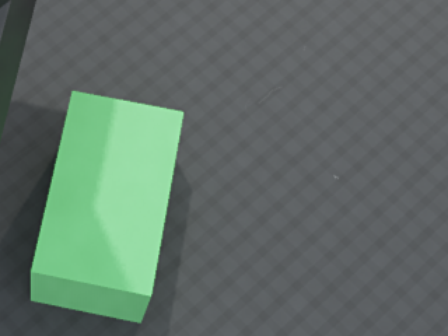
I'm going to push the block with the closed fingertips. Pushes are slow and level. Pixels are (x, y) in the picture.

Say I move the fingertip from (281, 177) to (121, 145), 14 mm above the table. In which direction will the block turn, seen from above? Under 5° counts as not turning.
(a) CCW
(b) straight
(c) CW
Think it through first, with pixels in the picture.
In the picture, it goes mostly left.
The center of mass is at (106, 207).
The push's line passes above the center of mass.
Pushing left, above the center of mass, turns it counterclockwise.
Answer: a
